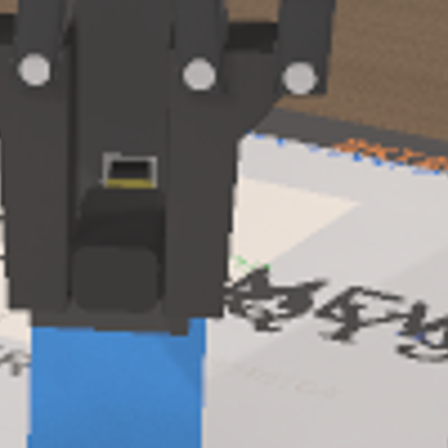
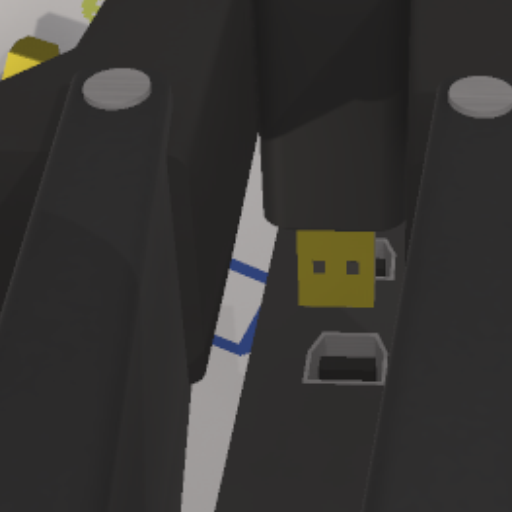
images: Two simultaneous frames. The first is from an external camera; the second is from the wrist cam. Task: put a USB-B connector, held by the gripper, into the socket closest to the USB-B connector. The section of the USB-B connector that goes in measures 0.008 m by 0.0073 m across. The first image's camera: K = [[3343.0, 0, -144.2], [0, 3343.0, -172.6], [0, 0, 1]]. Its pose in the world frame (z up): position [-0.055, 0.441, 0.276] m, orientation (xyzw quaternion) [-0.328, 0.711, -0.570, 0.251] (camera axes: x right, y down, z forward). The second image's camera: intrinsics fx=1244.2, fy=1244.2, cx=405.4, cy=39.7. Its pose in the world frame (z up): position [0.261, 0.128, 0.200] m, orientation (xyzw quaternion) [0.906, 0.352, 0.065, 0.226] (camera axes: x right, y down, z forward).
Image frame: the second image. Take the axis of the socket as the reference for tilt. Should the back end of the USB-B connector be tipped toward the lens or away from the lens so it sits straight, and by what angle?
Away from the lens, 3°
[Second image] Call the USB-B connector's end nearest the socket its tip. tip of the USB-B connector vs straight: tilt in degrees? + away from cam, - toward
+3°
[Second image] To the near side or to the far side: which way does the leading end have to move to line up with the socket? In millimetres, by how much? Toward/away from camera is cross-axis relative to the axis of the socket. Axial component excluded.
0 mm
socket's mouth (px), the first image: [129, 180]
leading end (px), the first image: [131, 200]
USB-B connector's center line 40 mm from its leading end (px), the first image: [116, 272]
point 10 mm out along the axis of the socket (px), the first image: [127, 199]
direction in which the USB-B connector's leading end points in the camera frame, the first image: [0.14, -0.17, 0.98]
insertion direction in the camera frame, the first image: [0.11, -0.22, 0.97]
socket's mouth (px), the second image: [347, 357]
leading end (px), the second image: [338, 285]
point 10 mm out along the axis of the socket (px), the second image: [344, 287]
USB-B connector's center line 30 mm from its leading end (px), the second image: [335, 50]
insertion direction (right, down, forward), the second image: [0.01, 0.89, 0.46]
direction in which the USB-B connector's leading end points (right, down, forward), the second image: [-0.02, 0.86, 0.50]
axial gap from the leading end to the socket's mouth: 10 mm
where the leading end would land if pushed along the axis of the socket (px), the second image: [341, 357]
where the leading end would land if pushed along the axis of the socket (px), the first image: [133, 180]
